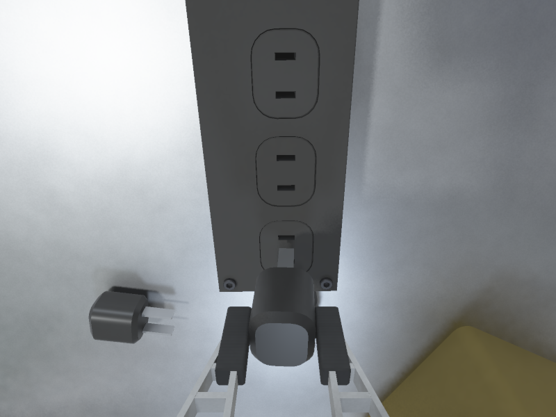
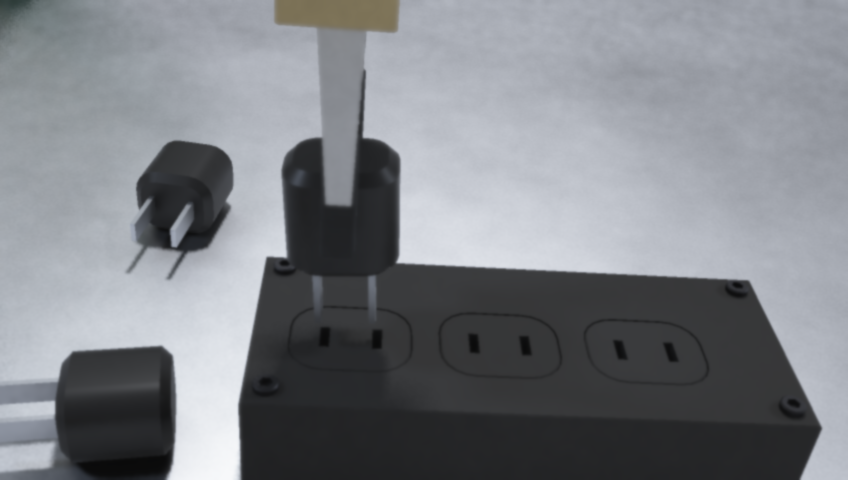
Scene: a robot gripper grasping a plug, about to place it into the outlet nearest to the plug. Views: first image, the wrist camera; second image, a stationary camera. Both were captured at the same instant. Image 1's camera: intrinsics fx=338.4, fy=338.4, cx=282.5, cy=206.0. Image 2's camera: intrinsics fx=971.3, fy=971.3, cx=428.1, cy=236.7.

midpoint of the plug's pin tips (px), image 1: (286, 261)
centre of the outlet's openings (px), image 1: (286, 249)
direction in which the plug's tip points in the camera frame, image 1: [0.05, -0.49, 0.87]
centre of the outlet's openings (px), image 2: (350, 337)
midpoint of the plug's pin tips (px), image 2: (345, 316)
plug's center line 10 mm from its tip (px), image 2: (344, 281)
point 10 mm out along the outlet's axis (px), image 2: (352, 305)
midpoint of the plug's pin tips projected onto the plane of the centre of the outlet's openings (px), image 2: (344, 337)
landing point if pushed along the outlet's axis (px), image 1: (286, 252)

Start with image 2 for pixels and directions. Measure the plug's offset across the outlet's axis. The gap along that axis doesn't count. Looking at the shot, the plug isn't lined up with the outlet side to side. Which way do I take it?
Right

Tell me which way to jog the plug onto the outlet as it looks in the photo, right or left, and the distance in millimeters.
Right, 1.5 millimeters

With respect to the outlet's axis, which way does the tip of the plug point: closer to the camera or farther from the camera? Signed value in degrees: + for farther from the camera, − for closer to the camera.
-2.7

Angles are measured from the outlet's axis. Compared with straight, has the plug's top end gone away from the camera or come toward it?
Away

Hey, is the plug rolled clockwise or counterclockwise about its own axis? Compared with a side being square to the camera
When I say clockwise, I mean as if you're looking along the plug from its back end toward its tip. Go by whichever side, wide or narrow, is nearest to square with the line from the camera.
clockwise

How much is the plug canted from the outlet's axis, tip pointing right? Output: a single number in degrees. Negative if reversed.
3.1

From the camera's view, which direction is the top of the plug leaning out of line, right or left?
Left
